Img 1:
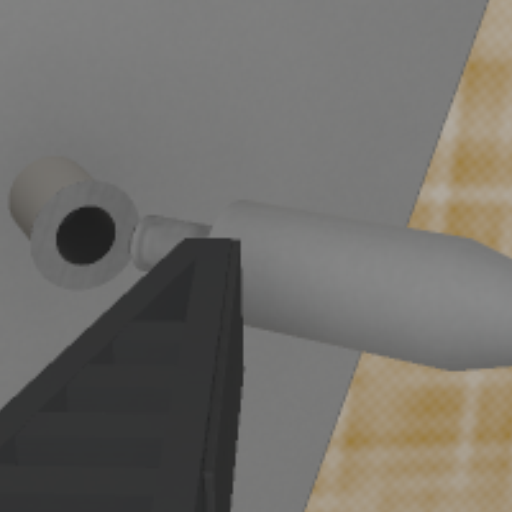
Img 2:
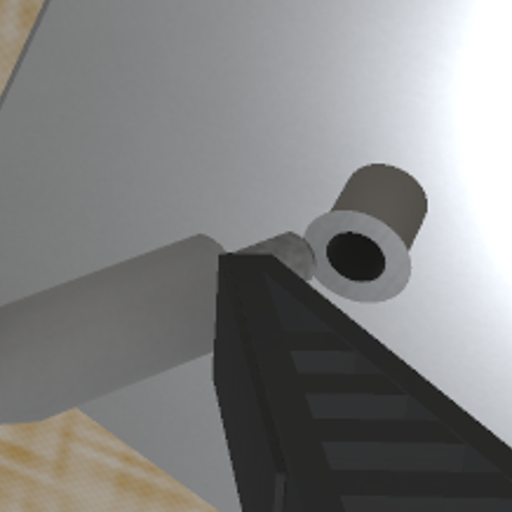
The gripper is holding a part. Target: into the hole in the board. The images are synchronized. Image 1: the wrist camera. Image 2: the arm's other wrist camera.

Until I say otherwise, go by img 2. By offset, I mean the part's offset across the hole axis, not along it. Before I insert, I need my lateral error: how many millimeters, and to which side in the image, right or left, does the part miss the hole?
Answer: 5 mm, left

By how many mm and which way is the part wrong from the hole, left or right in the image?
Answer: 5 mm left

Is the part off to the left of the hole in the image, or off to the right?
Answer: It's off to the left.

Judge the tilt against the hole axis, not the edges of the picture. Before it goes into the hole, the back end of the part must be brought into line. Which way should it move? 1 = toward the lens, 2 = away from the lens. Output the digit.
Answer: 1

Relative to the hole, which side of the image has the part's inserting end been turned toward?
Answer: Right

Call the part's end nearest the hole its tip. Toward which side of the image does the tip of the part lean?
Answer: Right
